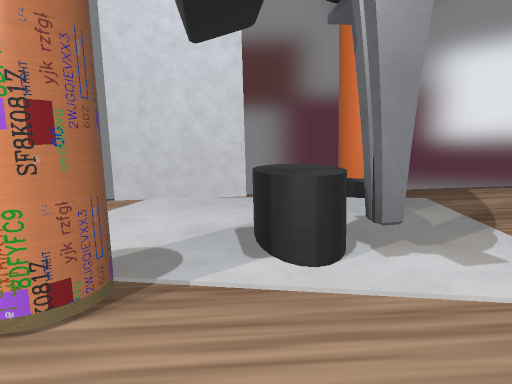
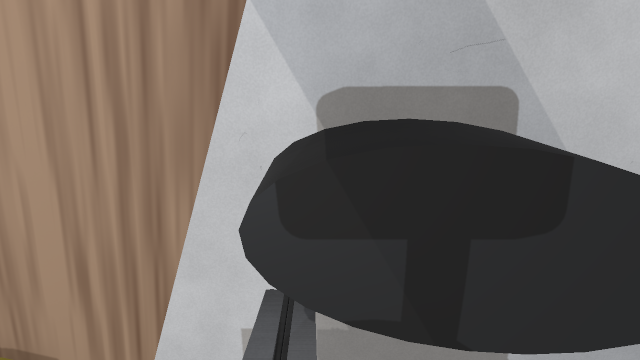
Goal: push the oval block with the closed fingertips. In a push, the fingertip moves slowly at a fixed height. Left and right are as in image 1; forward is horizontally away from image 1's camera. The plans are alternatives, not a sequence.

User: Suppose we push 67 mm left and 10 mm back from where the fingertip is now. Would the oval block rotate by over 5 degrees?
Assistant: Yes.

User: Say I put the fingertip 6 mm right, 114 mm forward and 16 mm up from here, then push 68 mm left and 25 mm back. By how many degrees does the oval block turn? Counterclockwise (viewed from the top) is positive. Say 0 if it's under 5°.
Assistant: 33

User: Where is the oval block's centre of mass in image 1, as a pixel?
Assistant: (295, 200)
